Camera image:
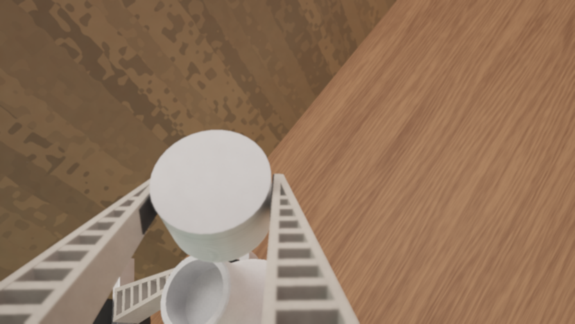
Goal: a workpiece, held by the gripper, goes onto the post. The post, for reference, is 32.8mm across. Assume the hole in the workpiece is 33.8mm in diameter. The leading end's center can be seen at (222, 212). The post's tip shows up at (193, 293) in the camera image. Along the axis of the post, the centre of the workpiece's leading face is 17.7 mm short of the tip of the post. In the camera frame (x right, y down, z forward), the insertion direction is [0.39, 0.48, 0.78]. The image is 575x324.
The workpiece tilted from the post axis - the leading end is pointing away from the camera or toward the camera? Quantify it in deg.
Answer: Away, 20.6 degrees

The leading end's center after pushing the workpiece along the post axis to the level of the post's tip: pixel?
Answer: (245, 228)

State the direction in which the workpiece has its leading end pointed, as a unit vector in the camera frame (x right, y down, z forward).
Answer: [-0.02, 0.56, 0.83]

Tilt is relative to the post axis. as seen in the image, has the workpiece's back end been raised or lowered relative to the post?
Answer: it's been raised.

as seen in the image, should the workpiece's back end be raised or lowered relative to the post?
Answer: it should be lowered.

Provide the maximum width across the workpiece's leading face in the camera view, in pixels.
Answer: 105 px

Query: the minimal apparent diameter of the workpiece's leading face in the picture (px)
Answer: 91 px

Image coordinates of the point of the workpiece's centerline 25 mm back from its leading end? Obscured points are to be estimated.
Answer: (211, 178)

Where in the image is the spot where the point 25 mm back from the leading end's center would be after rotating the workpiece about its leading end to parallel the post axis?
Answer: (180, 183)

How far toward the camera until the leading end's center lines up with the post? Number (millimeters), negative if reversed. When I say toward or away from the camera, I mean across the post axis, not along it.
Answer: -8.0

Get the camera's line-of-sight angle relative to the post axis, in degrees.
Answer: 38.9 degrees

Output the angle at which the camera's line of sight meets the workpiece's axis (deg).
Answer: 27.2 degrees

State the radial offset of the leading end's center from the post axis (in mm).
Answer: 31.8 mm
